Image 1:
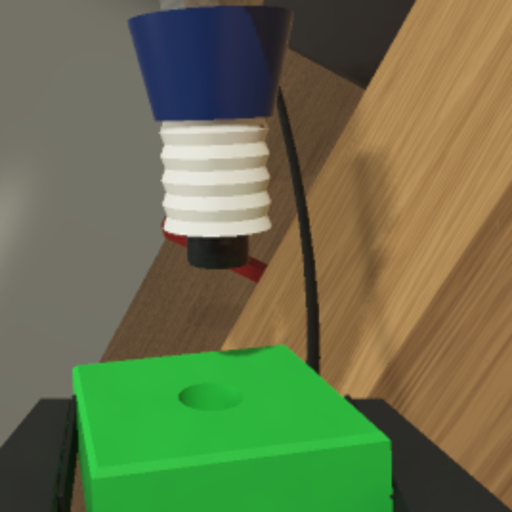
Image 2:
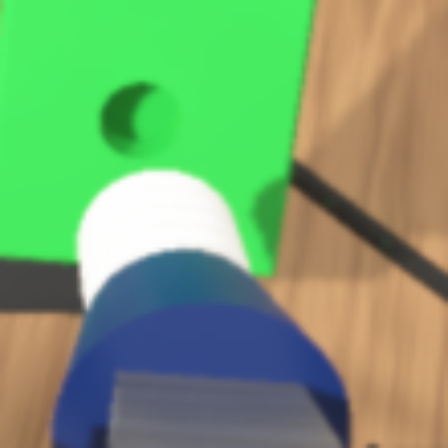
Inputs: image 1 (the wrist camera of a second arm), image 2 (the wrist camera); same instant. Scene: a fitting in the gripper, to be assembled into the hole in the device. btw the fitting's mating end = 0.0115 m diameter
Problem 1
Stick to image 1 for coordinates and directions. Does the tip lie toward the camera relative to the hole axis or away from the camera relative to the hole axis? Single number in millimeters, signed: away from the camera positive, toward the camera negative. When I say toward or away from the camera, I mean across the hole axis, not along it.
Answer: 0
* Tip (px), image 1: (218, 262)
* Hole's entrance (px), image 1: (210, 396)
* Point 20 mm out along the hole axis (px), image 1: (206, 291)
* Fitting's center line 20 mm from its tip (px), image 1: (214, 154)
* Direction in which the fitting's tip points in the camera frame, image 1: [0.04, 1.00, 0.04]
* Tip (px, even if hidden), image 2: (152, 218)
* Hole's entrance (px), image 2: (140, 121)
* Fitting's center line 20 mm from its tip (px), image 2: (170, 301)
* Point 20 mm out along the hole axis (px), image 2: (155, 184)
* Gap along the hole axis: 25 mm
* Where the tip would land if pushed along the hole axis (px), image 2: (133, 134)
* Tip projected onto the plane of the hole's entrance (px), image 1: (223, 396)
